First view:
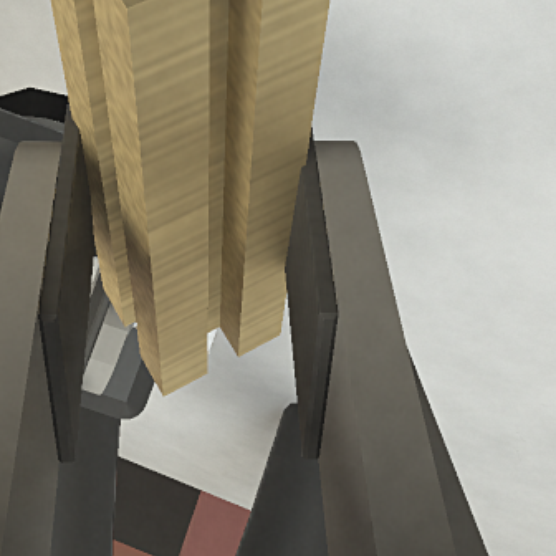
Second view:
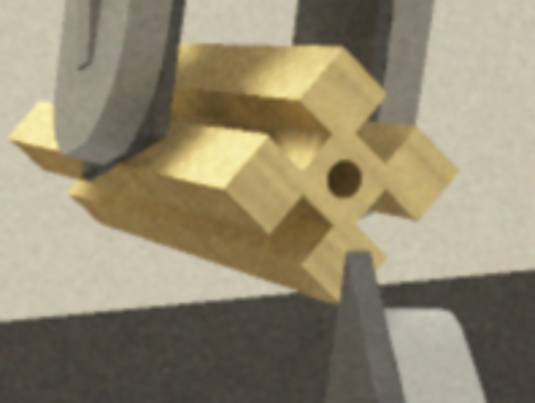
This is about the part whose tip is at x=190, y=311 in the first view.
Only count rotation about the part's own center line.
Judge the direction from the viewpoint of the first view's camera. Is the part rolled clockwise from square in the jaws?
No

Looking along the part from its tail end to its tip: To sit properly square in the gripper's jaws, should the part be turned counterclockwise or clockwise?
Clockwise
